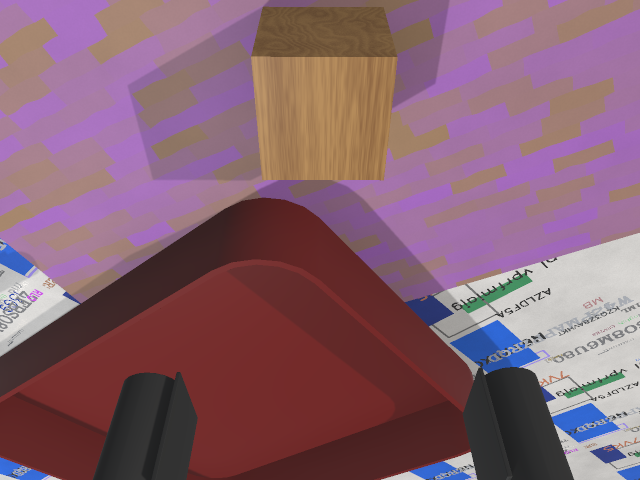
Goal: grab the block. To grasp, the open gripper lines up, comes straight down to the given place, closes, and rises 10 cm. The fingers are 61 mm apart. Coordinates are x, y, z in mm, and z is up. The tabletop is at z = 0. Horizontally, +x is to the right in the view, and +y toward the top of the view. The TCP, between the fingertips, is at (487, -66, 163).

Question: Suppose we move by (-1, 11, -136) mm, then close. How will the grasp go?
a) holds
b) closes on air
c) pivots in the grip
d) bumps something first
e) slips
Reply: a

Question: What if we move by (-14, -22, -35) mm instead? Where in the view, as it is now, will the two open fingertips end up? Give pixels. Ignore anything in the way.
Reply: (176, 327) and (380, 323)

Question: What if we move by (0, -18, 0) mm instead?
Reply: (202, 436) and (454, 433)

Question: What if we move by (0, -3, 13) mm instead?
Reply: (180, 461) and (480, 457)

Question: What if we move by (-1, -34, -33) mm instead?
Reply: (226, 356) and (422, 353)

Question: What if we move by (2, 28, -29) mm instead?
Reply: (201, 214) and (475, 208)

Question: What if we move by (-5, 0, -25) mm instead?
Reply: (190, 306) and (429, 302)

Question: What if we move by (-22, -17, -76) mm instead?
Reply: (176, 225) and (349, 221)

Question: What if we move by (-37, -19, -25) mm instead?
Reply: (86, 350) and (303, 347)
